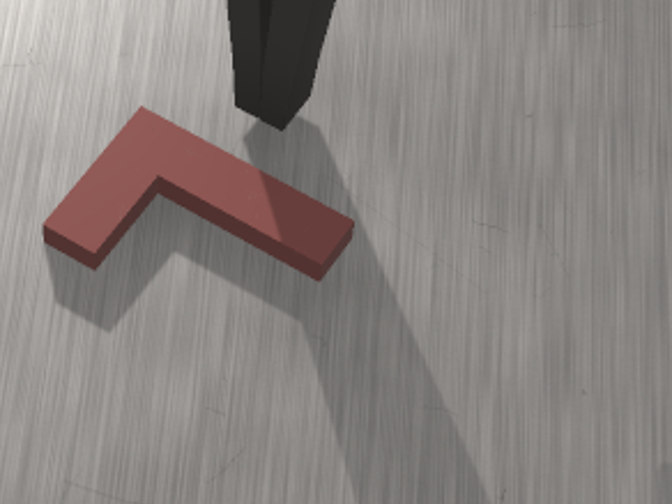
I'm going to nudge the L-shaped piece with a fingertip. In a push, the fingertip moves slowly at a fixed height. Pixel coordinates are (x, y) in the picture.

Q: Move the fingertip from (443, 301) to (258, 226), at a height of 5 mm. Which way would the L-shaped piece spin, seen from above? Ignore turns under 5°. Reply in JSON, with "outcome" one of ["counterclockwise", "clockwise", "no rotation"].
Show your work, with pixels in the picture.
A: In the picture, it goes mostly left.
The center of mass is at (189, 197).
The push's line passes through the center of mass.
Pushing left, through the center of mass, slides it with almost no turn.
Answer: {"outcome": "no rotation"}
